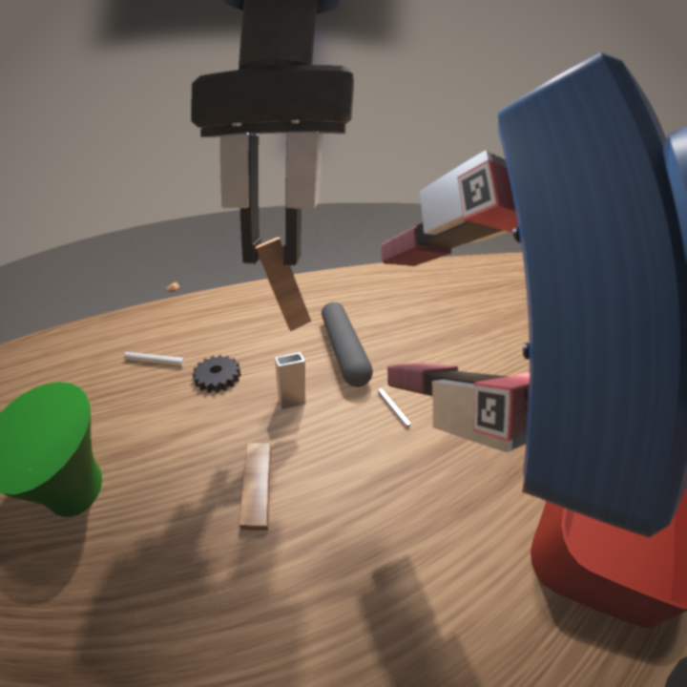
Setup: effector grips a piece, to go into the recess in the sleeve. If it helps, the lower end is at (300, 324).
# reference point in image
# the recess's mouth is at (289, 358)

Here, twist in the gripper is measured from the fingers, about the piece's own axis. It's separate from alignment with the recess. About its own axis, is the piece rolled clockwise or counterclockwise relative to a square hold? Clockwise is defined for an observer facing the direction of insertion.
Counterclockwise

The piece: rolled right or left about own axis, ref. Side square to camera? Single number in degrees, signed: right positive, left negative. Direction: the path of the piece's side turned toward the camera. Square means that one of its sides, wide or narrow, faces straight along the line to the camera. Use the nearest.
9

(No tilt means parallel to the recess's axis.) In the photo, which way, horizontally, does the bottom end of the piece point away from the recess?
Right

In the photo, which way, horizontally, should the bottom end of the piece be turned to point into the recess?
Left

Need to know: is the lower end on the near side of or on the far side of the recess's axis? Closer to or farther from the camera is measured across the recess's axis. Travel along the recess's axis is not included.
Far side

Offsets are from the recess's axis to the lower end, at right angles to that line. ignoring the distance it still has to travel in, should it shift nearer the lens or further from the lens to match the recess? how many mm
nearer the lens, 6 mm

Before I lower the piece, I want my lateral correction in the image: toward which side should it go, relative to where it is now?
The left.

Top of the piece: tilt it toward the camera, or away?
Toward

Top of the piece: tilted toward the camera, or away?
Away

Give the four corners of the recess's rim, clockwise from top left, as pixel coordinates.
(276, 357), (299, 353), (303, 360), (279, 364)

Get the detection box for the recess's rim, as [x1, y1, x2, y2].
[276, 353, 303, 364]

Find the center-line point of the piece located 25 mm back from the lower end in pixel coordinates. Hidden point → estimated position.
(287, 294)

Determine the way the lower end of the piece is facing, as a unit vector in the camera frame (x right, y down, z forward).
[0.29, 0.83, 0.48]

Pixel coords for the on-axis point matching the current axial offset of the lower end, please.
(288, 329)

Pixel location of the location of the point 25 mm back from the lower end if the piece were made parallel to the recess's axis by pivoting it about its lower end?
(299, 293)

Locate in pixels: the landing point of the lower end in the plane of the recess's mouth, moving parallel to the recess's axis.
(300, 354)
